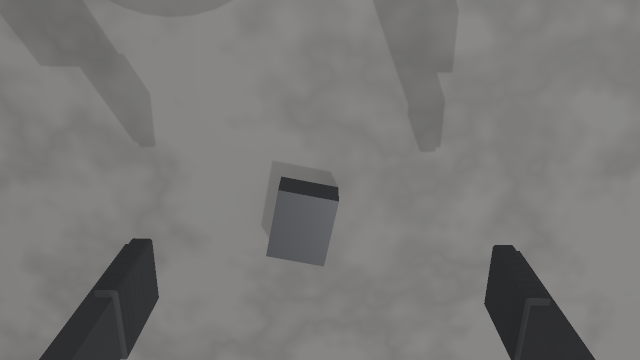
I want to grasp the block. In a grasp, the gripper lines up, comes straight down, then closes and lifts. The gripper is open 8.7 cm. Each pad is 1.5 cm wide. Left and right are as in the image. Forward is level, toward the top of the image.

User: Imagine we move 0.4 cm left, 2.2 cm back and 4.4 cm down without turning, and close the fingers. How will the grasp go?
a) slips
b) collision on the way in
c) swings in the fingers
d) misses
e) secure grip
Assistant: e

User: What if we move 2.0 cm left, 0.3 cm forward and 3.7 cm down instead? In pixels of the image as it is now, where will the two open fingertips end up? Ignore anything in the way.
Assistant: (127, 200) and (393, 205)

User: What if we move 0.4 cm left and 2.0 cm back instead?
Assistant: (151, 330) and (466, 336)
